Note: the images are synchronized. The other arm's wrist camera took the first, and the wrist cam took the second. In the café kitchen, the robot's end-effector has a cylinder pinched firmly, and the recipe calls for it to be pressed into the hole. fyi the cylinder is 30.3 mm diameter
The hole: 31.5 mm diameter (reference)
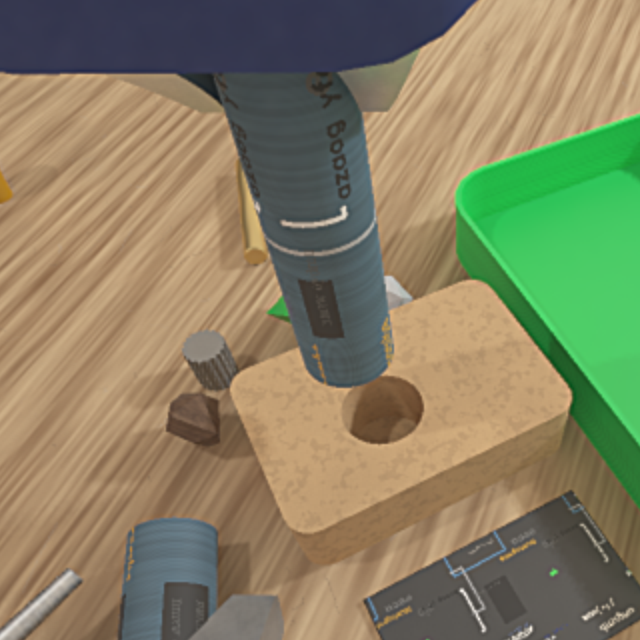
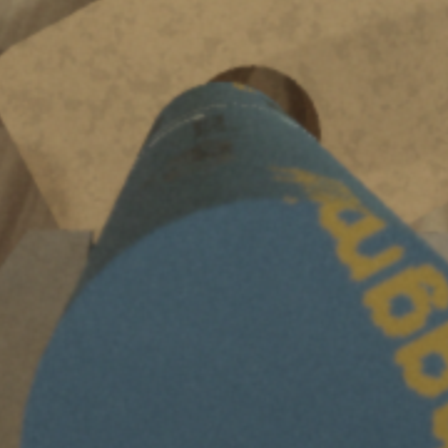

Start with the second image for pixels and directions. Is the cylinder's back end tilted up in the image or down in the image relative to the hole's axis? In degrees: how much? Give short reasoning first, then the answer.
Tip at (222, 161)
50 mm back along its center line: (231, 212)
If it were straight, that would be at (230, 229)
The difference has a component of 17.1 px up in the image
At about 7.29 px/mm, that's 17.1 / 7.29 = 2.3 mm
Its back end leans asin(2.3 / 50) = 3° that way, so its tip points down in the image
Answer: 3° up
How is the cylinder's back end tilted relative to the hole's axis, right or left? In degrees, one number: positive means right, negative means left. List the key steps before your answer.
Tip at (222, 161)
50 mm back along its center line: (231, 212)
If it were straight, that would be at (230, 229)
The difference has a component of 1.7 px right
At about 7.27 px/mm, that's 1.7 / 7.27 = 0.2 mm
Its back end leans asin(0.2 / 50) = 0° that way
Answer: 0
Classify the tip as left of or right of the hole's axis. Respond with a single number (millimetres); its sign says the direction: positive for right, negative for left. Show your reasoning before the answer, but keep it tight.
Tip at (222, 161), hole at (251, 134)
Gap along the axis ≈ 34.0 mm
Pushed straight in, it lands at (218, 133)
Its miss has a component of 33.2 px left
Scale that way ≈ 4.39 px/mm
Offset = 33.2 / 4.39 = 7.6 mm
Answer: -7.6
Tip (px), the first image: (348, 352)
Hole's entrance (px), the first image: (382, 408)
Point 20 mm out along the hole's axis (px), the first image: (376, 377)
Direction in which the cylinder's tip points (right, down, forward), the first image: [0.00, 0.57, 0.82]
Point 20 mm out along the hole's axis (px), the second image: (257, 149)
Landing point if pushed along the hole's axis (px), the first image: (362, 408)
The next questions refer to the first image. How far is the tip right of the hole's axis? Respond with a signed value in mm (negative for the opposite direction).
-7.3
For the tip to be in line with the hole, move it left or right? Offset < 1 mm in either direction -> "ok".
Right
